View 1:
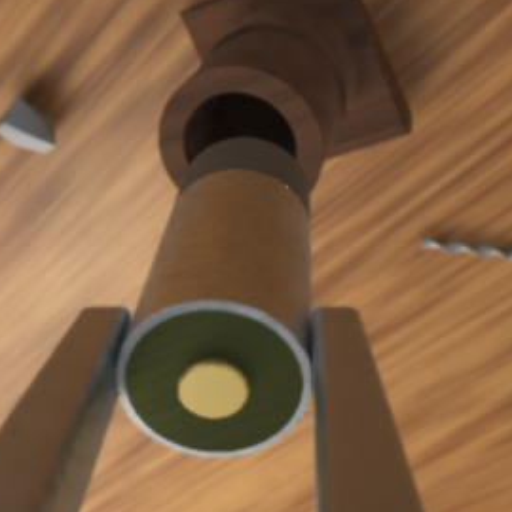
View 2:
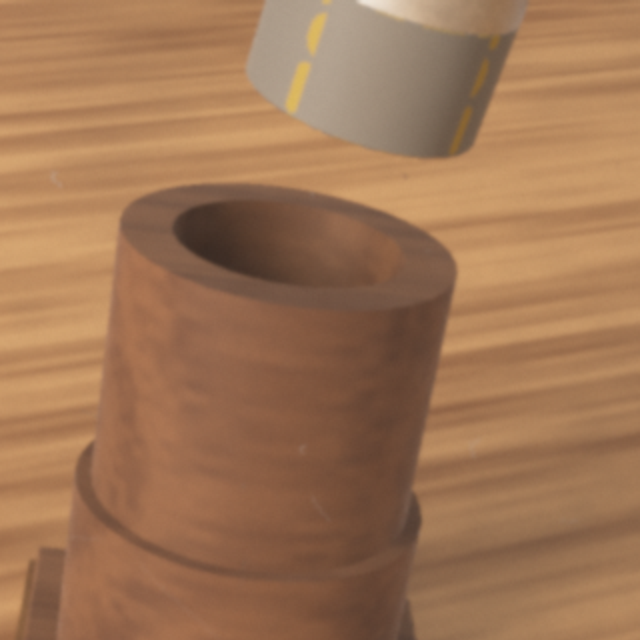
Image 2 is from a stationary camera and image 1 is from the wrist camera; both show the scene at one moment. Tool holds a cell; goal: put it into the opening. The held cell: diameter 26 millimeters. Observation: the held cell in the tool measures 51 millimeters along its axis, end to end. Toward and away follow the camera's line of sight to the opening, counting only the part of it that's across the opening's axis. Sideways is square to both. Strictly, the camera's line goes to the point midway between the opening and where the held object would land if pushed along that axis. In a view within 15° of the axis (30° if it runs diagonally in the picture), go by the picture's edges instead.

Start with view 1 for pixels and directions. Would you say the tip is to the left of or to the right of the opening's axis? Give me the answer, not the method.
Right
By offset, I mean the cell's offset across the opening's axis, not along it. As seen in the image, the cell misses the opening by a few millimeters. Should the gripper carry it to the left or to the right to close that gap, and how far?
To the left, 6 mm
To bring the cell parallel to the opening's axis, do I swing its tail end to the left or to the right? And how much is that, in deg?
9° left
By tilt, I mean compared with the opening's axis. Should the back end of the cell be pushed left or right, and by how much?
Left, 9°
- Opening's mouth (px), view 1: (239, 147)
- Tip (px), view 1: (245, 195)
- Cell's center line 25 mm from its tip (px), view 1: (233, 269)
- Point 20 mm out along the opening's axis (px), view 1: (213, 187)
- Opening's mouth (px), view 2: (289, 241)
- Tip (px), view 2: (360, 105)
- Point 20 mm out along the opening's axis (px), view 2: (317, 70)
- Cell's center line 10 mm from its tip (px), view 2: (390, 17)
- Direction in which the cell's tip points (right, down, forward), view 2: [-0.29, 0.81, 0.52]
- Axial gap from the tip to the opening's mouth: 18 mm
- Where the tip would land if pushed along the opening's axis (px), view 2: (333, 260)
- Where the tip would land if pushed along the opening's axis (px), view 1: (265, 158)
